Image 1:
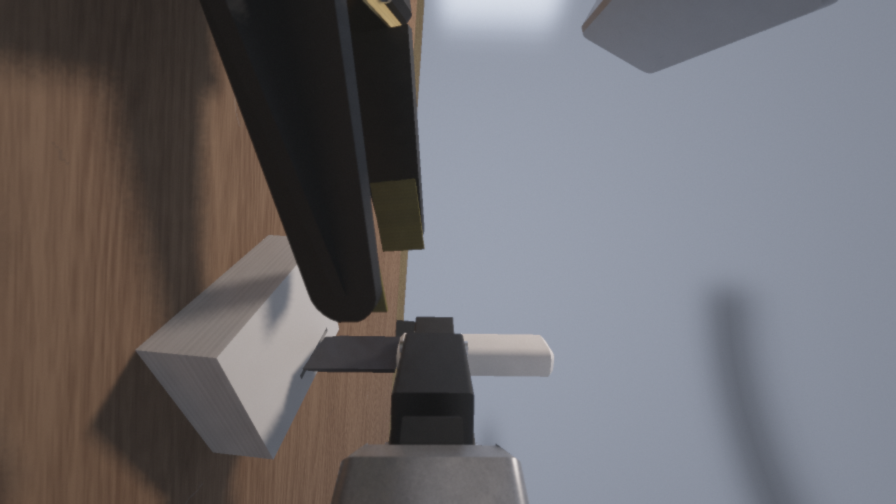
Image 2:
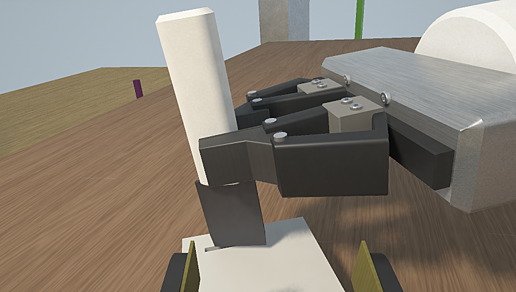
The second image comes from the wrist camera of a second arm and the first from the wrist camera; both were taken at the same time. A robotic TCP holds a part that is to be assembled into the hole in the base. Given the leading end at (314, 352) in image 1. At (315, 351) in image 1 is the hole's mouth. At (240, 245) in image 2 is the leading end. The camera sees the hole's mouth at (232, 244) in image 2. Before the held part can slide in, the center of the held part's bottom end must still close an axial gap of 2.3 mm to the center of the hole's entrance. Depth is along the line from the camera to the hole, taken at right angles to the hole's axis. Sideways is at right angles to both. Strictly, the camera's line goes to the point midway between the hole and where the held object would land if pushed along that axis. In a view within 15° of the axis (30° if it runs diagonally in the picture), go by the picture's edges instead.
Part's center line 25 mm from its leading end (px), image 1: (368, 352)
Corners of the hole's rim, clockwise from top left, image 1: (326, 327), (327, 331), (301, 379), (299, 375)
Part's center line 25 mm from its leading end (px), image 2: (230, 204)
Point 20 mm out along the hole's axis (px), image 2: (228, 212)
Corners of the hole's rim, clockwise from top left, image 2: (204, 248), (259, 237), (260, 241), (204, 252)
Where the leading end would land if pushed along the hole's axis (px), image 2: (240, 248)
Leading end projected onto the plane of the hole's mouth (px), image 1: (310, 351)
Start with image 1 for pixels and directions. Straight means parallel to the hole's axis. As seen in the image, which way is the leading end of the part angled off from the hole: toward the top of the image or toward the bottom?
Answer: bottom
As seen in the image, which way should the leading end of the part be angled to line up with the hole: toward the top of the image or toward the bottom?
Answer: top
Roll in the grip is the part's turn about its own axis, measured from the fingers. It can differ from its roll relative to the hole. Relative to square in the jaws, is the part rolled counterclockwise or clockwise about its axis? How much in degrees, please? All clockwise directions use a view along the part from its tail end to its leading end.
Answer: 17.6 deg clockwise
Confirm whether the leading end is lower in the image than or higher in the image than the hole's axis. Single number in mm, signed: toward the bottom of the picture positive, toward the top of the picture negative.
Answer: 0.3
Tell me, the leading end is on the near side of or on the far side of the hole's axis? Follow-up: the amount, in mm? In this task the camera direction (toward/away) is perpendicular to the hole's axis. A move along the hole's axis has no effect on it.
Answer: 5.4 mm to the near side
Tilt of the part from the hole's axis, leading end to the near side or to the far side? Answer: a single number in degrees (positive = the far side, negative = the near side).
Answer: -3.5
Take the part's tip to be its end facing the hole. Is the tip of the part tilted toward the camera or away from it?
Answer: toward
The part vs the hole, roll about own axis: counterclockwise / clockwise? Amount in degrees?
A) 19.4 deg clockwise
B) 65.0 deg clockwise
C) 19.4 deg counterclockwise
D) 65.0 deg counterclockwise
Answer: A
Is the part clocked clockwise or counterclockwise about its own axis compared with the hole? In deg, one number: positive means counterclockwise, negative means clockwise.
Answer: -19.4
